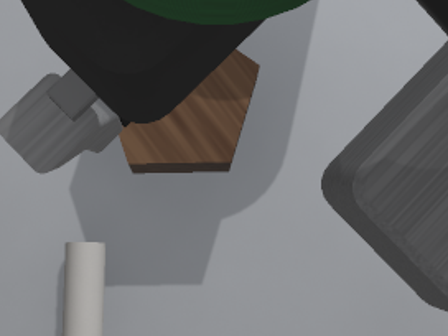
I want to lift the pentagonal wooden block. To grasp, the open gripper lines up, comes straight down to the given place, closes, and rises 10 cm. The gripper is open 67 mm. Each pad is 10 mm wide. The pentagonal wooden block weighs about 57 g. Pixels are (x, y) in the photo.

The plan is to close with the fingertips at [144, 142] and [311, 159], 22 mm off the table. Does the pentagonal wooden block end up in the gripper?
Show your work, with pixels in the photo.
Way in: a finger hits the pentagonal wooden block at [136, 148].
Answer: No.
